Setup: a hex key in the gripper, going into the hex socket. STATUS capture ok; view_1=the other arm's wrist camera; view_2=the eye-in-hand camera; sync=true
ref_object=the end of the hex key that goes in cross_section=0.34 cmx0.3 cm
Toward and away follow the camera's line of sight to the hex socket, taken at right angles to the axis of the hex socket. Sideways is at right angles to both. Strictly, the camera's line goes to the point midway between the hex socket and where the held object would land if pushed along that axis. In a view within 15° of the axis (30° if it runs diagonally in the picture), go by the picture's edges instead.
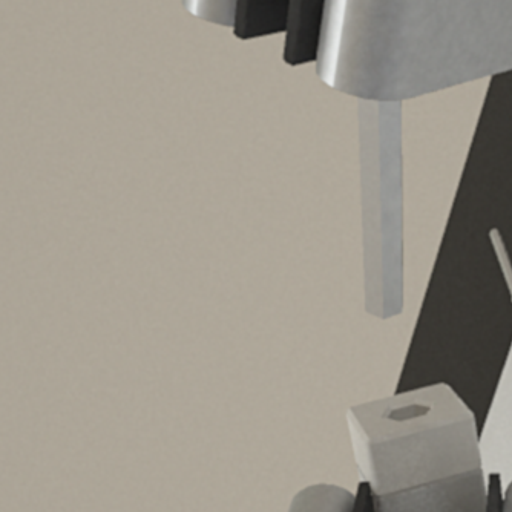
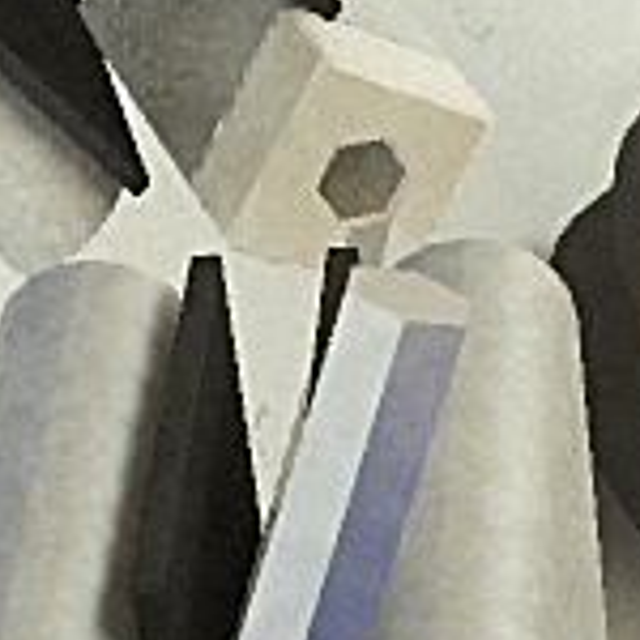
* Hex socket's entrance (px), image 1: [407, 409]
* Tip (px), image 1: [384, 306]
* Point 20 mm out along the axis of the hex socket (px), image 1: [366, 188]
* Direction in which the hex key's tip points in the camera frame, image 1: [-0.08, 0.71, 0.70]
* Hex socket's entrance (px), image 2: [364, 183]
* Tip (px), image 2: [381, 257]
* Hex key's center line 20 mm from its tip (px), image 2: [331, 453]
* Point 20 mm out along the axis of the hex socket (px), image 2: [542, 424]
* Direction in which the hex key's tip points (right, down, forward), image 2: [0.03, -0.25, 0.97]
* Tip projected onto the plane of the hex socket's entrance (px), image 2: [290, 132]
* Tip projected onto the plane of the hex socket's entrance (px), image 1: [407, 429]
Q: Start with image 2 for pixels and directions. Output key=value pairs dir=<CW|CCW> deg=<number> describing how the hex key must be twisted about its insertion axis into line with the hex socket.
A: dir=CW deg=11
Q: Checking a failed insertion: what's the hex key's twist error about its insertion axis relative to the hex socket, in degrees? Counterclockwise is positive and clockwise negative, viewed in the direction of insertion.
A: 11°
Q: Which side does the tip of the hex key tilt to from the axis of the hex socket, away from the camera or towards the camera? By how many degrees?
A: 23° away
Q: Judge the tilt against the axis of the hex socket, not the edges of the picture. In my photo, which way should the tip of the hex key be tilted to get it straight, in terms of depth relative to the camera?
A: Toward the camera
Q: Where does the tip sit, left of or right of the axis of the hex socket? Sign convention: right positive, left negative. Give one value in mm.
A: -1.2
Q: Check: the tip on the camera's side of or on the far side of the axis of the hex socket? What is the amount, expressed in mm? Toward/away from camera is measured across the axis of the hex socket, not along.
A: 4.3 mm to the camera's side
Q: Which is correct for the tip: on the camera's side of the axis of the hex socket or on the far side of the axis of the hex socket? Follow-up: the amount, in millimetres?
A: 4.3 mm to the camera's side
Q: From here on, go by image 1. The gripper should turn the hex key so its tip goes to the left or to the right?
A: So the tip goes to the right.
